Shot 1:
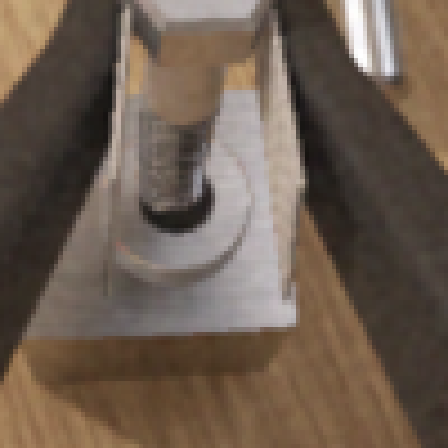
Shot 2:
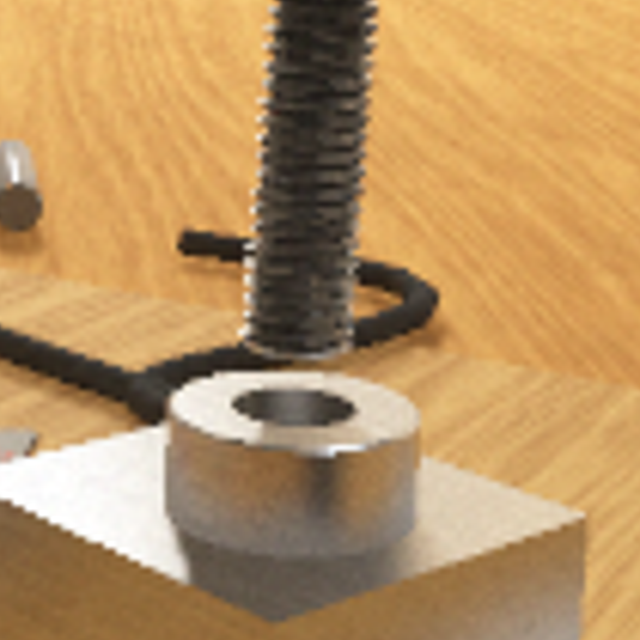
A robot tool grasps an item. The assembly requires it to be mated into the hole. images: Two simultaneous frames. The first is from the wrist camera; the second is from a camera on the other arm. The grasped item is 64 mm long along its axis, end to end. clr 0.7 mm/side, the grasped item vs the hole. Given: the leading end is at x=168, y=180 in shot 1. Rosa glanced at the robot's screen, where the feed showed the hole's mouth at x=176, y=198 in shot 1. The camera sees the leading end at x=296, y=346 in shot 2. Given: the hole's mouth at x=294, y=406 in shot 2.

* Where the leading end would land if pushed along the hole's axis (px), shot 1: x=167, y=191
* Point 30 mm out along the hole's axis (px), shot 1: x=186, y=127
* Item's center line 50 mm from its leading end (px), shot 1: x=193, y=23
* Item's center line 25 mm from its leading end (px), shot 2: x=318, y=69
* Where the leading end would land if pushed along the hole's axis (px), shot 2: x=293, y=400

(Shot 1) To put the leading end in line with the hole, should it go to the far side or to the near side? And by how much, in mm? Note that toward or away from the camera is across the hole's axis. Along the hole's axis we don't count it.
Near side, 0.9 mm

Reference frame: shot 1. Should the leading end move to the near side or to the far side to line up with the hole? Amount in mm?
Near side, 0.9 mm

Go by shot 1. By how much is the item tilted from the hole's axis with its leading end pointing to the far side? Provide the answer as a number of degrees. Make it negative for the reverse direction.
-2
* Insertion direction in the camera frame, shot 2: [-0.03, 0.98, 0.20]
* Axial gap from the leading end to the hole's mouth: 5.0 mm

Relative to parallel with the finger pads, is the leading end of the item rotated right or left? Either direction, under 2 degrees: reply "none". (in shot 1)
none

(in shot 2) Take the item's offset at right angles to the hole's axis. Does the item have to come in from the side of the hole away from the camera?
Yes

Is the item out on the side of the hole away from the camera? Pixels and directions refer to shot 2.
Yes
